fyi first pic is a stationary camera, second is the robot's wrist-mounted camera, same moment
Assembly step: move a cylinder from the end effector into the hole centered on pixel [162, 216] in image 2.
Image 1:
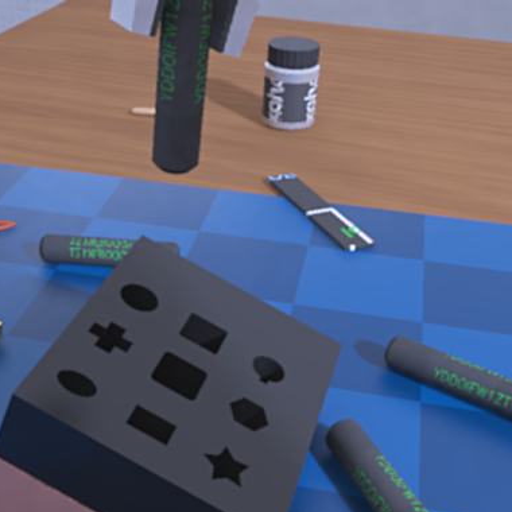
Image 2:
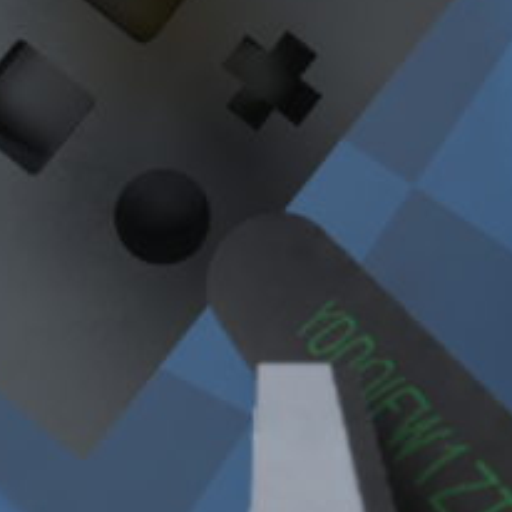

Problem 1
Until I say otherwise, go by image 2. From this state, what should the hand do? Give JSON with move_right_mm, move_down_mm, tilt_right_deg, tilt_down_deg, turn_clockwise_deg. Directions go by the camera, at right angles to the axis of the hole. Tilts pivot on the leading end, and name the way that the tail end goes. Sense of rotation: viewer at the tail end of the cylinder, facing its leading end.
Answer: {"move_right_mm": -9.9, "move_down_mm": 3.9, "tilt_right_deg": -14, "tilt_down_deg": -11, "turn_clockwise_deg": 0}
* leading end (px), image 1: [174, 167]
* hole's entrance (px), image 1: [139, 297]
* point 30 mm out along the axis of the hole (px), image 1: [170, 229]
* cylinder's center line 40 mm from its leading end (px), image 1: [185, 27]
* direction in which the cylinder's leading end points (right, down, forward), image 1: [-0.08, 0.81, 0.57]
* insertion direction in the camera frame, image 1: [-0.36, 0.70, 0.61]
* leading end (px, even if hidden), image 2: [266, 270]
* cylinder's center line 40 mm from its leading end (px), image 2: [457, 499]
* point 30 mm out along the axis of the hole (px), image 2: [164, 258]
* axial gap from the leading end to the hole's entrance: 55.4 mm
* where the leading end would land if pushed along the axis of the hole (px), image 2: [231, 189]
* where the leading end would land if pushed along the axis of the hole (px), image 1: [115, 304]
